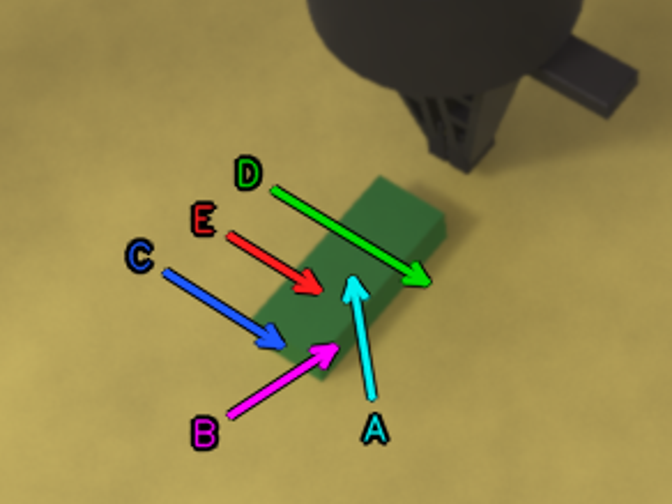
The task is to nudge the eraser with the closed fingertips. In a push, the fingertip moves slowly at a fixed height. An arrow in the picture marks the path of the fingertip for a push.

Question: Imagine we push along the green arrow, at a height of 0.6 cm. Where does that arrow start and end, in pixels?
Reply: From [274, 190] to [425, 282]

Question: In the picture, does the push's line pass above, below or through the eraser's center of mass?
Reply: Above it

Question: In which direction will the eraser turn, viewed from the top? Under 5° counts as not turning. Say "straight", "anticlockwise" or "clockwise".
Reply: clockwise
